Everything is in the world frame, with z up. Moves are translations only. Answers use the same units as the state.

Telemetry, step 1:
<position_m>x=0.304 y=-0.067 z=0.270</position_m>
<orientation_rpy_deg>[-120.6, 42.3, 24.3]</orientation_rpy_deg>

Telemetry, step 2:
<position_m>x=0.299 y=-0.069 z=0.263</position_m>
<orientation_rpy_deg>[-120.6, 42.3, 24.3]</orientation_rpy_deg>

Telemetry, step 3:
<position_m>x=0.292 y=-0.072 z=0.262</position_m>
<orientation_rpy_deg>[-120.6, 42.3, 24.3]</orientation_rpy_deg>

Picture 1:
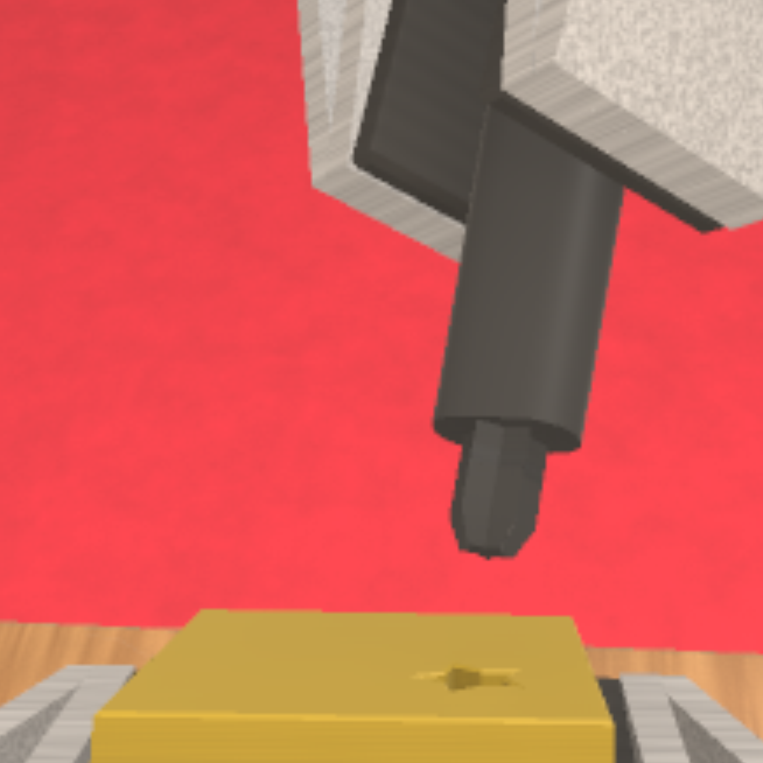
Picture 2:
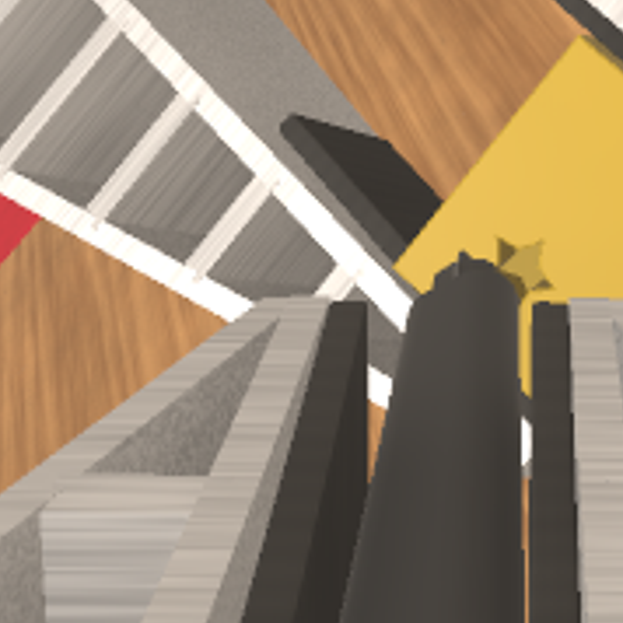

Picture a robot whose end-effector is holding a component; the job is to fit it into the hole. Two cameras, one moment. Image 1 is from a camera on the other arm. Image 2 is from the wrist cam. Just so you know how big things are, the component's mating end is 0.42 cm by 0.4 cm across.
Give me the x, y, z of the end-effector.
x=0.292 y=-0.072 z=0.262
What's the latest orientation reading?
[-120.6, 42.3, 24.3]
